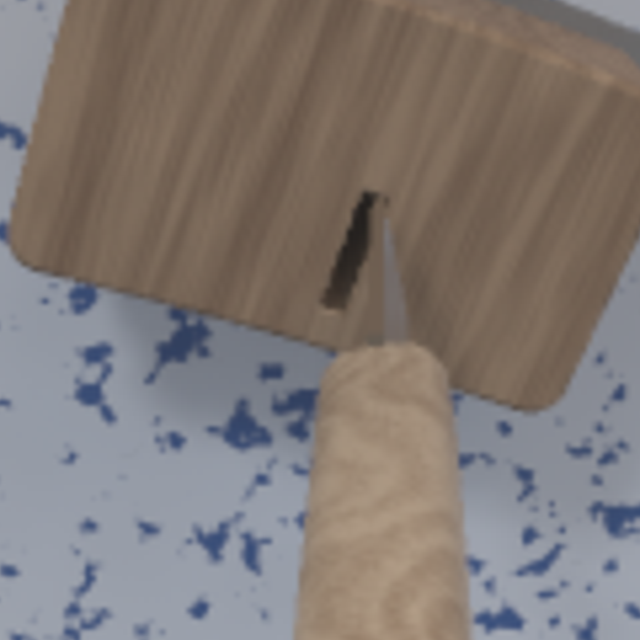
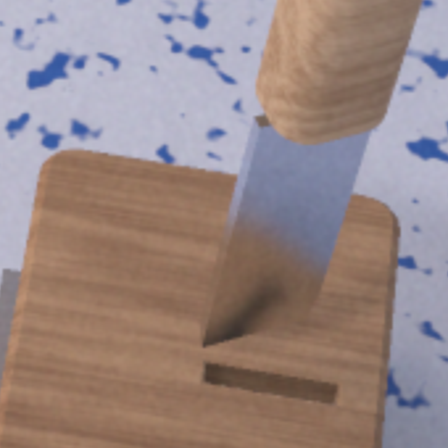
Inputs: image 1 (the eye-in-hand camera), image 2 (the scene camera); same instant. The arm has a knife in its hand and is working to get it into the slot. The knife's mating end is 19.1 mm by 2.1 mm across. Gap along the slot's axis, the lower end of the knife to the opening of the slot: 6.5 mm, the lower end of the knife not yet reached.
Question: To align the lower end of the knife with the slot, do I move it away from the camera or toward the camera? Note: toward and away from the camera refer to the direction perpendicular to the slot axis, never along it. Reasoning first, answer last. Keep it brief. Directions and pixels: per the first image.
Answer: The first image: tip at (390, 251), slot at (353, 254)
The second image: tip at (253, 330), slot at (271, 382)
Let g be the gap along the axis, d the offset away from the first image's camera, and s the offset to the right in the first image
s ≈ 5.8 mm
In the first image it looks -0.3 mm out along the axis: 0.32 g + 0.95 d - 0.04 s = -0.3
In the second image it looks 7.0 mm out along the axis: 0.59 g + 0.4 d + 0.7 s = 7.0
Solving: g = 6.5 mm, d = -2.3 mm
So: Away

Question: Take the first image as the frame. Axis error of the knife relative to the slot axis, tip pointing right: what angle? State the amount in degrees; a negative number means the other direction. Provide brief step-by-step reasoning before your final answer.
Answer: Tip at (390, 251)
50 mm back along its center line: (389, 382)
If it were straight, that would be at (403, 379)
The difference has a component of 14.2 px left
At about 8.17 px/mm, that's 14.2 / 8.17 = 1.7 mm
Its rear end leans asin(1.7 / 50) = 2° that way, so its tip points right
So: 2

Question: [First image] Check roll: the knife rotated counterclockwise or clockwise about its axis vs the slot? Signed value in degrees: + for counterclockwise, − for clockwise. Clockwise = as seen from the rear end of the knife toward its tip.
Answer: 30

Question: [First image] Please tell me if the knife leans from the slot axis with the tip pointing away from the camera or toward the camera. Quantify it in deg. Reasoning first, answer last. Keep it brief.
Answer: If it were straight, the knife would be seen about 19° from end-on
It's seen about 19° from end-on
Its rear end leans 19 - 19 = 0°
So: 0°
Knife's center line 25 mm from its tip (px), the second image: (280, 237)
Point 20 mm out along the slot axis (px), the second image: (292, 306)
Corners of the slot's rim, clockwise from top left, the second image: (206, 360), (339, 382), (337, 403), (204, 381)
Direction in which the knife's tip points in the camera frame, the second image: [-0.05, 0.58, 0.82]
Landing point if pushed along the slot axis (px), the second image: (246, 354)
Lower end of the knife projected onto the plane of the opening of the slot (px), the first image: (389, 238)

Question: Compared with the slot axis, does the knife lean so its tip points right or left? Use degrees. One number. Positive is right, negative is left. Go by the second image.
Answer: -1
